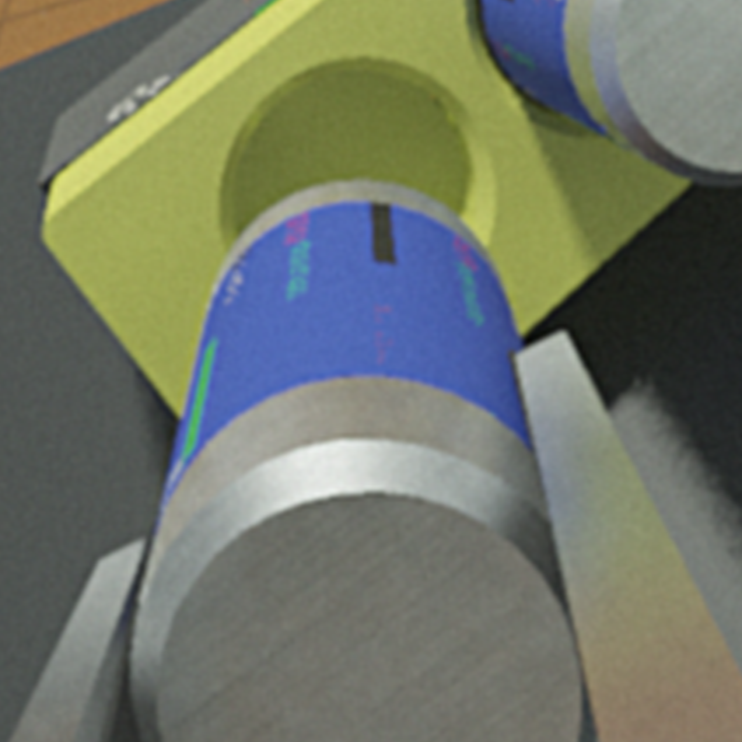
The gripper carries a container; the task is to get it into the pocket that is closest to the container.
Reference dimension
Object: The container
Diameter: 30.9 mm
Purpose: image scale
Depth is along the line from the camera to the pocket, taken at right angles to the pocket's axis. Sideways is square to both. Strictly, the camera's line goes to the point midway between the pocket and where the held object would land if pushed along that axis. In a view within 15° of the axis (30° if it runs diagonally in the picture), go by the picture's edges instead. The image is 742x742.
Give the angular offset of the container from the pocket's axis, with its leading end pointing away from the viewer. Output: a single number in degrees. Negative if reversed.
-1

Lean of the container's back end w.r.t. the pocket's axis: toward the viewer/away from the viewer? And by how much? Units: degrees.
away, 1°

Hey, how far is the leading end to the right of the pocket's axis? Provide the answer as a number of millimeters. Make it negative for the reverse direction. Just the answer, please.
-7

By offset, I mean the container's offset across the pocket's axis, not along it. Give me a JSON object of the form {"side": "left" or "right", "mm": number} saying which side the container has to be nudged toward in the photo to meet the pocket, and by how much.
{"side": "right", "mm": 7}

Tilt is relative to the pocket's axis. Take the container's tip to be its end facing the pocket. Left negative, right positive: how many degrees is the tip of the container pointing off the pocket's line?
12°

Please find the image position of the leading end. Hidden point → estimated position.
(359, 321)

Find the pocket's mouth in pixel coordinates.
(359, 199)

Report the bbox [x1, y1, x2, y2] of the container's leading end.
[228, 192, 489, 449]

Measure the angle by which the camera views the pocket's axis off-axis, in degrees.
18°

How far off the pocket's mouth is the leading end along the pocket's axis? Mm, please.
35 mm

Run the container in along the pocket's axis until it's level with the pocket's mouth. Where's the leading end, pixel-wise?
(311, 226)

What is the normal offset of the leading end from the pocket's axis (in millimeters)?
7 mm
